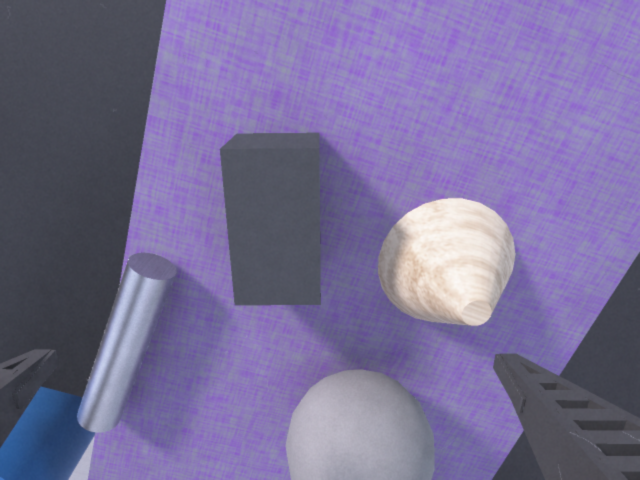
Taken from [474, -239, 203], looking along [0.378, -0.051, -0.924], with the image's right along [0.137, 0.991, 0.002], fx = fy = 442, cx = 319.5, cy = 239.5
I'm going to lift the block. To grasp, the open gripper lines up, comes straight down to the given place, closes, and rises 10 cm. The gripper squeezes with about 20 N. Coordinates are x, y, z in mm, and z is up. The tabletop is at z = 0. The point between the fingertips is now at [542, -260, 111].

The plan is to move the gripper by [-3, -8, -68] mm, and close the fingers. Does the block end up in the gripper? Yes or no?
No

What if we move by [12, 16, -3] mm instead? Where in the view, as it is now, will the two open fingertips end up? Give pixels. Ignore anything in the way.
[139, 377] and [551, 381]

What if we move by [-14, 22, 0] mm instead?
[125, 299] and [586, 304]
